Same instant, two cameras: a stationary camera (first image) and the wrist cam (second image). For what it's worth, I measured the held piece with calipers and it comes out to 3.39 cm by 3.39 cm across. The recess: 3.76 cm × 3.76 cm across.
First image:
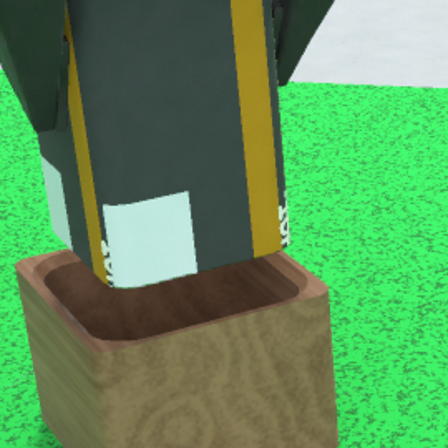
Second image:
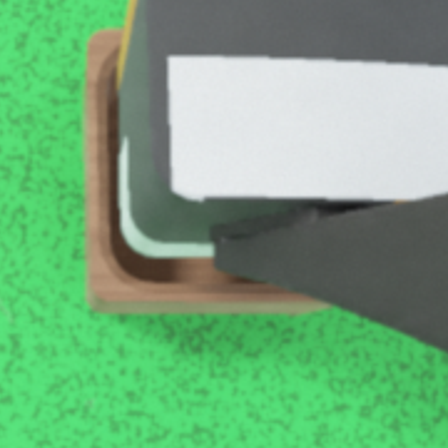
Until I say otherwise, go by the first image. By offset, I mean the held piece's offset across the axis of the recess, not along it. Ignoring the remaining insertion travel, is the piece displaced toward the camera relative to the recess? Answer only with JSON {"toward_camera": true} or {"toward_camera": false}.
{"toward_camera": false}

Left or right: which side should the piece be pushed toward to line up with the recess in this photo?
left

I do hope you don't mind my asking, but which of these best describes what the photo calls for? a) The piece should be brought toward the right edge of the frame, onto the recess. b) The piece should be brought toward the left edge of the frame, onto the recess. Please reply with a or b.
b
